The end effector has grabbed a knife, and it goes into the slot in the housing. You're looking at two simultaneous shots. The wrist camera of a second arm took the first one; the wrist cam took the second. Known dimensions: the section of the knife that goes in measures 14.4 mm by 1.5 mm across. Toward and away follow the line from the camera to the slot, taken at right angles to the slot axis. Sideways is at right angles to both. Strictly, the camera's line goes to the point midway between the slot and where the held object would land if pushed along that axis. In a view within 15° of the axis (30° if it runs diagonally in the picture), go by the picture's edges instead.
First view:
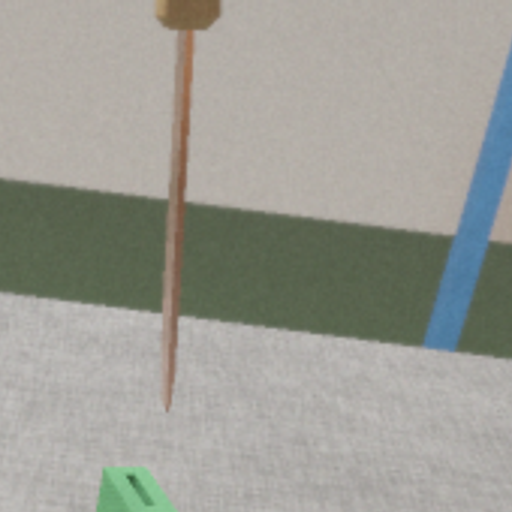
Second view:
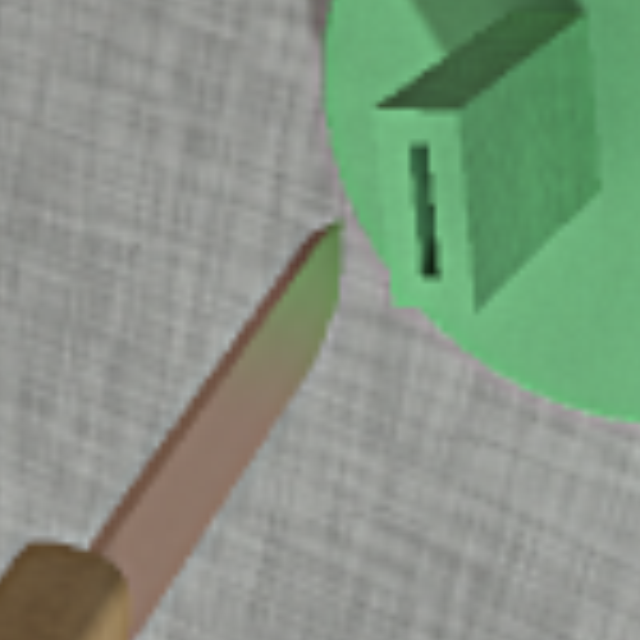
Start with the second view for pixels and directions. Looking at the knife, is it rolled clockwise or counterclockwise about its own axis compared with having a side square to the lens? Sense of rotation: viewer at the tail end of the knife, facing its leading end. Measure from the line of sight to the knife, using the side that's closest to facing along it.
Counterclockwise

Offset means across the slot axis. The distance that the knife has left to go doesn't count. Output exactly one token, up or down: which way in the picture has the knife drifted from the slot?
up

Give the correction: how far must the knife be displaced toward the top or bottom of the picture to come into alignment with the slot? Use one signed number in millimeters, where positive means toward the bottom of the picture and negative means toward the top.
+2 mm

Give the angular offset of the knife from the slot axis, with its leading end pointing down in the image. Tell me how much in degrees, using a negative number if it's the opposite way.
-9

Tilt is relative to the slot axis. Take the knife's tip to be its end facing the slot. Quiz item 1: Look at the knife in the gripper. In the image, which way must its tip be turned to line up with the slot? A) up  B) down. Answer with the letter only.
B

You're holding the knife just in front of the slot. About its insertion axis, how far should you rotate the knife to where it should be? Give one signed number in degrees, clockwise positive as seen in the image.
-12°

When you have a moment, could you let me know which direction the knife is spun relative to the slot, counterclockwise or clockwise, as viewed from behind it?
Clockwise
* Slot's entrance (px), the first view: (140, 490)
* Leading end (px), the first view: (165, 405)
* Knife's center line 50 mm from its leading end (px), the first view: (180, 127)
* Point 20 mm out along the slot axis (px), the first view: (157, 396)
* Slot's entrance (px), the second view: (424, 211)
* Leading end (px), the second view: (338, 260)
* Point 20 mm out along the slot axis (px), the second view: (348, 274)
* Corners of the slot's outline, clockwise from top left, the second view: (407, 142), (427, 143), (440, 278), (421, 276)
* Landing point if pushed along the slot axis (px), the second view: (408, 203)
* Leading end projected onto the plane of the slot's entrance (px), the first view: (149, 491)
